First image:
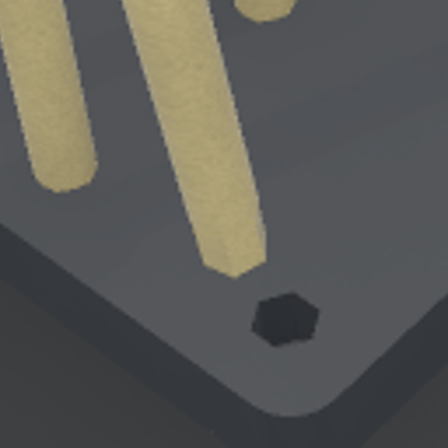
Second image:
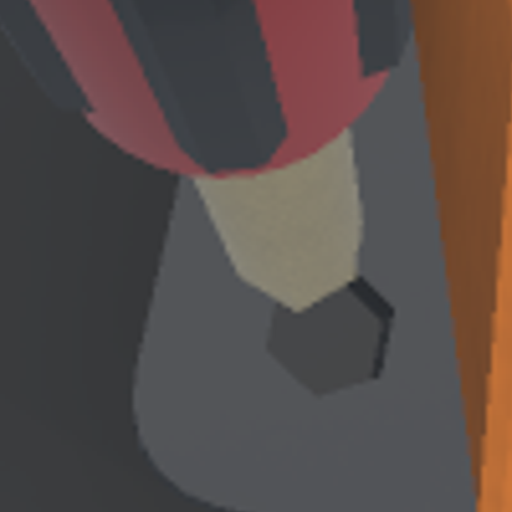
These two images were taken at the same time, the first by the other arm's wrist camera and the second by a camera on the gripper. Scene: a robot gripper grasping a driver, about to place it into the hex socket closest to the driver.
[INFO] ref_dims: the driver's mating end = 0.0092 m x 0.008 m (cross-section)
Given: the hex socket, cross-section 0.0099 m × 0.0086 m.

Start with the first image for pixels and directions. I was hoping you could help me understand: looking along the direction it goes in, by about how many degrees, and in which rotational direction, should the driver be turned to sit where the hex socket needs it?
12° clockwise
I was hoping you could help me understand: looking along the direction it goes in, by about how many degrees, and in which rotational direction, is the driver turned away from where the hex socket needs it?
12° counterclockwise
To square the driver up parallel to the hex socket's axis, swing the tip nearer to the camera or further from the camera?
nearer
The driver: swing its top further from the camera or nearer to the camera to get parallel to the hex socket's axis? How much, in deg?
further, 4°
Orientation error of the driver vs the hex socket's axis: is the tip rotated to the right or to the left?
right
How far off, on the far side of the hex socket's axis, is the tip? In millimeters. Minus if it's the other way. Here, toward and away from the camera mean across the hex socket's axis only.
-0.1
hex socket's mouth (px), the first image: (285,320)
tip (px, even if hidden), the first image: (235,250)
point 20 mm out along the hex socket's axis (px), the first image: (274,226)
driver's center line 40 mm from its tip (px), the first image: (180,54)
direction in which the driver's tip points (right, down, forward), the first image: [0.08, 0.44, 0.89]
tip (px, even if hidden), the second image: (298,244)
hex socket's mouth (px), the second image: (330,328)
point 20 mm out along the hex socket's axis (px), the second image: (349,303)
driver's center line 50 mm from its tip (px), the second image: (260,117)
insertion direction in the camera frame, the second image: [-0.01, 0.34, 0.94]
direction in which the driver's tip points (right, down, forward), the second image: [0.08, 0.36, 0.93]
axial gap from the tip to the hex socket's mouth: 16.3 mm
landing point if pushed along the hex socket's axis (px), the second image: (286,268)
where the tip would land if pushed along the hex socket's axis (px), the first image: (246,325)
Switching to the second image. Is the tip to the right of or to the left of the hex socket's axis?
left
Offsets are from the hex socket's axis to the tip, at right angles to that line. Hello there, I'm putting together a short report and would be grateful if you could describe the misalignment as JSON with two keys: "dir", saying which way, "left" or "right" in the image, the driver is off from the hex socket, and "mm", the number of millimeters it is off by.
{"dir": "left", "mm": 3.2}
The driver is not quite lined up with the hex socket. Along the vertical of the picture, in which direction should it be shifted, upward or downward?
Downward
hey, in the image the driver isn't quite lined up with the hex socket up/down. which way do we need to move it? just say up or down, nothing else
down
